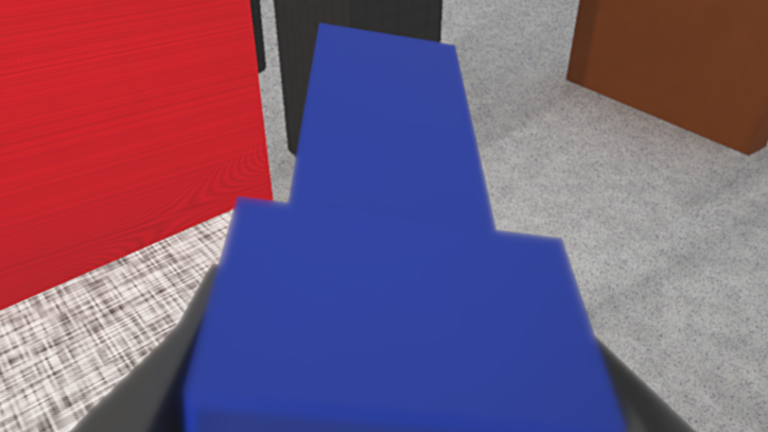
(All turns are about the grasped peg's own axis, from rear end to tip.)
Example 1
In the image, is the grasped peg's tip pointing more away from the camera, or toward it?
Away
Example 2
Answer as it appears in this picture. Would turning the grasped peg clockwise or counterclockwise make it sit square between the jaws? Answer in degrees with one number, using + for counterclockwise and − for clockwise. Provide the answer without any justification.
10
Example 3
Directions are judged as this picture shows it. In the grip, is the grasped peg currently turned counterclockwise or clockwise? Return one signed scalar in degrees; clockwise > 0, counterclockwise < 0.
10
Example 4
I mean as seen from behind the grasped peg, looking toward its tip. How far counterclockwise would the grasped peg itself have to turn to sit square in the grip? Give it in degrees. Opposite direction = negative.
10
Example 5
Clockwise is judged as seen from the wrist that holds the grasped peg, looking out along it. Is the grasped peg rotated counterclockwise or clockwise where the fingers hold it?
Clockwise
